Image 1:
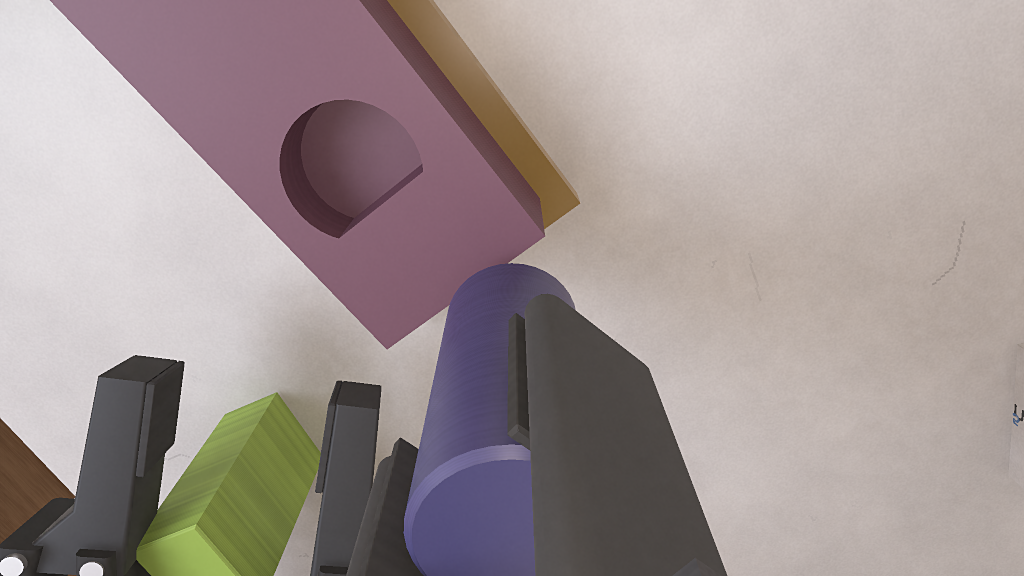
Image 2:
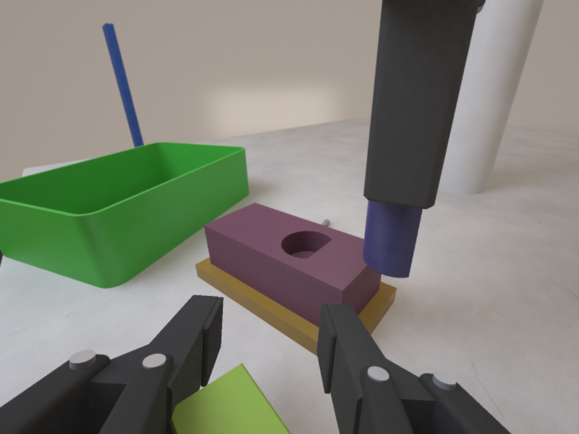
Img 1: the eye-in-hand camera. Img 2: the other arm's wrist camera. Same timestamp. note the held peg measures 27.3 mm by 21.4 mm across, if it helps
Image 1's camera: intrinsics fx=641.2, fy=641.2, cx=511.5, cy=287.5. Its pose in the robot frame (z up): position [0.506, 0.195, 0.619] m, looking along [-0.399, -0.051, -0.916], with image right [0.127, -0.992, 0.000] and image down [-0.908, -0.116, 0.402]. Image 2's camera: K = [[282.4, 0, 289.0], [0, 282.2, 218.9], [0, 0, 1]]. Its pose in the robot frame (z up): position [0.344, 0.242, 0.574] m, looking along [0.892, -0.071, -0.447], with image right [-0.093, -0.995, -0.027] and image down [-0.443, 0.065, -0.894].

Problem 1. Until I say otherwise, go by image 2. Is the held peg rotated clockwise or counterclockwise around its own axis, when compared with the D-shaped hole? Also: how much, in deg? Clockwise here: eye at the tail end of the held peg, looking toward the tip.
Counterclockwise, 13 degrees
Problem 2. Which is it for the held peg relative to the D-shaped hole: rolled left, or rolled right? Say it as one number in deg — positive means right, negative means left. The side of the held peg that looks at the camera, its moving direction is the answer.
13
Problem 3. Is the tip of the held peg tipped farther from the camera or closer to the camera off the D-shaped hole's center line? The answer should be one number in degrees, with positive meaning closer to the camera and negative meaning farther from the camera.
0
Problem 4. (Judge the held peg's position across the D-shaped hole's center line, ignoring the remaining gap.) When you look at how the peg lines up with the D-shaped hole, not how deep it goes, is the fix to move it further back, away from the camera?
Yes
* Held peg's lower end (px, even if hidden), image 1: (512, 321)
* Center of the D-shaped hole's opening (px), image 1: (351, 173)
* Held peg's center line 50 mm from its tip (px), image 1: (512, 483)
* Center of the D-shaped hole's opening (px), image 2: (307, 243)
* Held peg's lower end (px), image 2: (393, 260)
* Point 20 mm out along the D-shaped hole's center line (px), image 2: (307, 209)
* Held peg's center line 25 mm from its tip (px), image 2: (401, 210)
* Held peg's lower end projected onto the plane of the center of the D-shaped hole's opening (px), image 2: (391, 267)
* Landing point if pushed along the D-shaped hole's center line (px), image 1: (512, 313)
